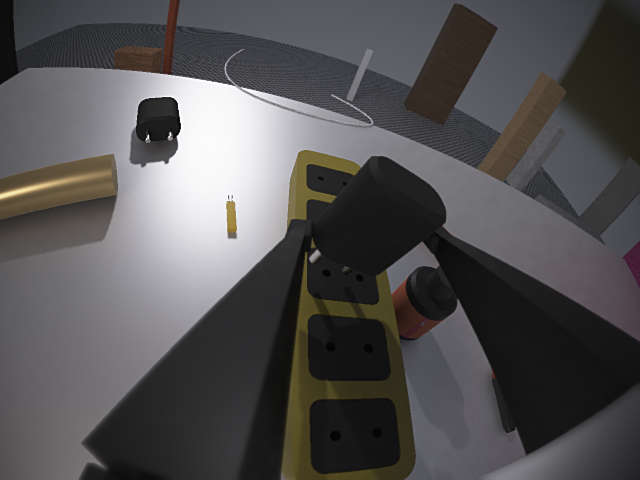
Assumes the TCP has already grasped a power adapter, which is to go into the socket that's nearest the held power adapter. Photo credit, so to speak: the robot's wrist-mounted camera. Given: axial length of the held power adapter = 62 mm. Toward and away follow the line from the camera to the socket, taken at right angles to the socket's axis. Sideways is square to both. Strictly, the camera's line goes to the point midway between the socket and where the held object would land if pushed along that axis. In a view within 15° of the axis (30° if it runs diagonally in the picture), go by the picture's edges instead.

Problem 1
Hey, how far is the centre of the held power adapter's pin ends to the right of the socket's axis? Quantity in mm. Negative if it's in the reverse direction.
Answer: -8.8
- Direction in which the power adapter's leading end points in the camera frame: [-0.51, 0.55, 0.66]
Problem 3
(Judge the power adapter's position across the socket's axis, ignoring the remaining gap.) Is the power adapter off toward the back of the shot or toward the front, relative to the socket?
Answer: Toward the front
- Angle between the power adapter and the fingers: 66°
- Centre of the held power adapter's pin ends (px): [329, 266]
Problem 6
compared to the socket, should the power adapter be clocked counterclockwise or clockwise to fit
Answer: counterclockwise
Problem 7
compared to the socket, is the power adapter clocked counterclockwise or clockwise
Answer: clockwise
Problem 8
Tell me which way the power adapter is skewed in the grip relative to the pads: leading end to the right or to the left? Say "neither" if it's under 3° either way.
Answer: Left
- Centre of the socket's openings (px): [343, 275]
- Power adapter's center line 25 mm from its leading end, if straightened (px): [347, 234]
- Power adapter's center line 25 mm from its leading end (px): [358, 239]
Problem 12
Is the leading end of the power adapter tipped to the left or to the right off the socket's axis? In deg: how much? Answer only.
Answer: Left, 12°
